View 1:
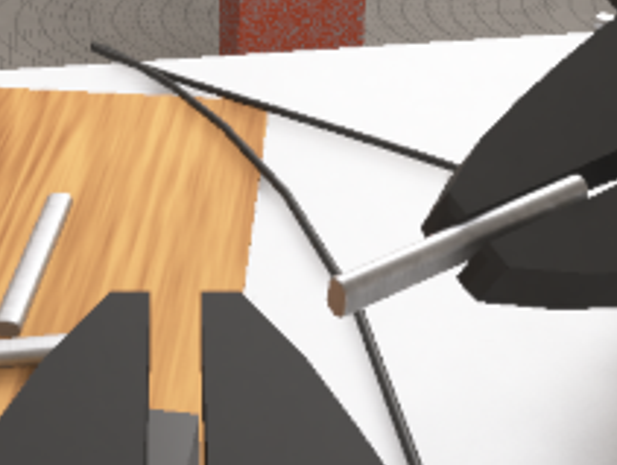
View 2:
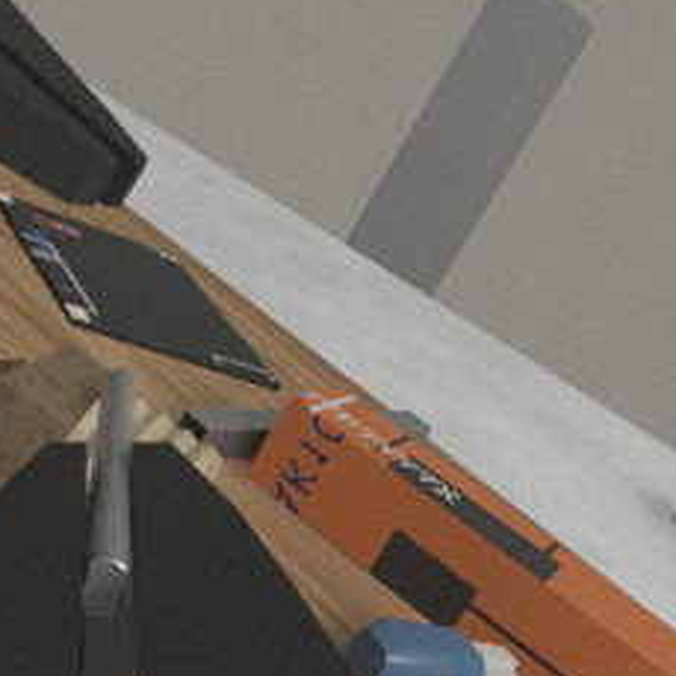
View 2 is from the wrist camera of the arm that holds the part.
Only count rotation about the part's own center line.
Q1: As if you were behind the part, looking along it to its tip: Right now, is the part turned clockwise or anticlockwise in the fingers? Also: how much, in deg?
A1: 19° clockwise

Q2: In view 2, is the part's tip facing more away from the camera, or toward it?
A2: Away

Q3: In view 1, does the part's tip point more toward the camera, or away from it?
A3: Toward
